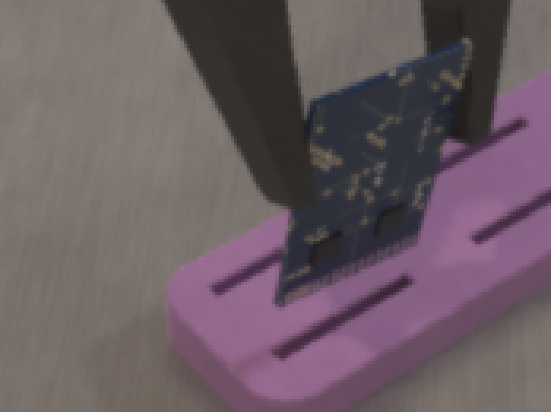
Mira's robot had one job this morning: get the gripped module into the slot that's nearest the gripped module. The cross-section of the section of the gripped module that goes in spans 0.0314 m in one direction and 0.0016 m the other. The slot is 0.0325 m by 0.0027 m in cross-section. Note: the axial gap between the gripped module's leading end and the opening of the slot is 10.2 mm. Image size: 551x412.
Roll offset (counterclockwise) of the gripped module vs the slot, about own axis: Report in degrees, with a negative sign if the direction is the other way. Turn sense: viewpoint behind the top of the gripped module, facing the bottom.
-3.7
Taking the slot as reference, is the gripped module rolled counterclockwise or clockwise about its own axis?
clockwise
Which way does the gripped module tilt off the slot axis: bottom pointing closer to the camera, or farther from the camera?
farther
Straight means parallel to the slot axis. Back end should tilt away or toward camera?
away
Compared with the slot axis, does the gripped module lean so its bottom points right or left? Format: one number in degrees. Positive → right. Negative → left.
-4.8
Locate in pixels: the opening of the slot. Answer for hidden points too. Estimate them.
[344, 315]
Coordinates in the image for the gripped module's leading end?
[346, 274]
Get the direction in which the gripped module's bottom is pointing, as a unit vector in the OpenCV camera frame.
[-0.16, 0.56, 0.81]
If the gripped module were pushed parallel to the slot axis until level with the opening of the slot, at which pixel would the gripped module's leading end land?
[343, 310]
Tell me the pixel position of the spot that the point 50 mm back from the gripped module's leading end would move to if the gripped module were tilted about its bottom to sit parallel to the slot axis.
[368, 60]
